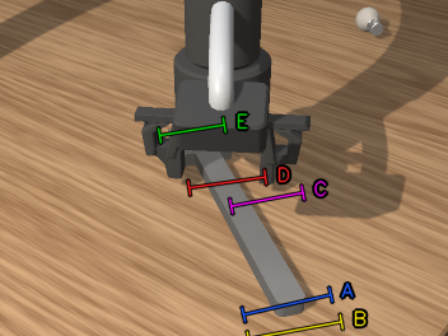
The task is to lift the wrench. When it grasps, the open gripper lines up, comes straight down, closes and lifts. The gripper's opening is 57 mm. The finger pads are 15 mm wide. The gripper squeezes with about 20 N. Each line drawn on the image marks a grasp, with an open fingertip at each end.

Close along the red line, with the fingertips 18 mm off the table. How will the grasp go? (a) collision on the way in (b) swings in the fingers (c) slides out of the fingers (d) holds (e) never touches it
e
